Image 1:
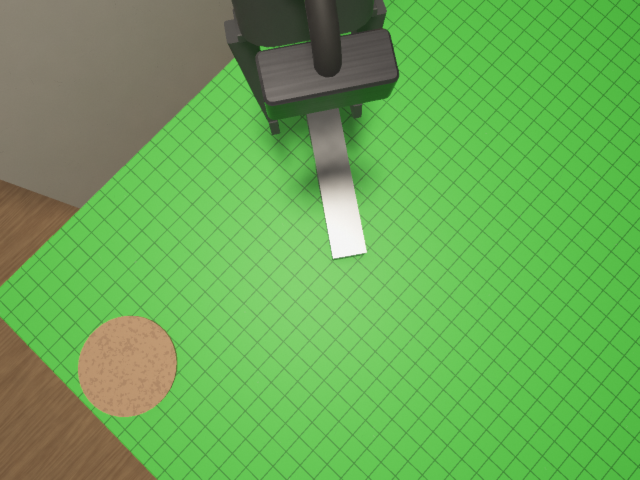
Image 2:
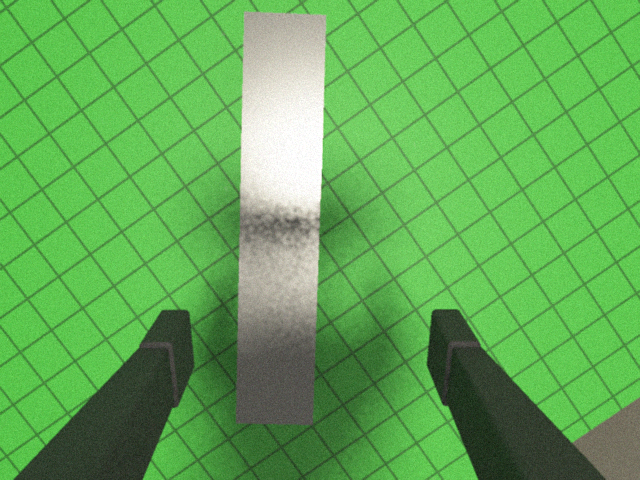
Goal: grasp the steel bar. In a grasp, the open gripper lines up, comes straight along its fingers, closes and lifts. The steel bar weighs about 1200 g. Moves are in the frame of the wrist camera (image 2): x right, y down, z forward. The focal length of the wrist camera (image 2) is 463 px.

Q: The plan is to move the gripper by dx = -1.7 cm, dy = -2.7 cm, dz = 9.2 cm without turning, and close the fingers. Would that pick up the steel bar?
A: Yes
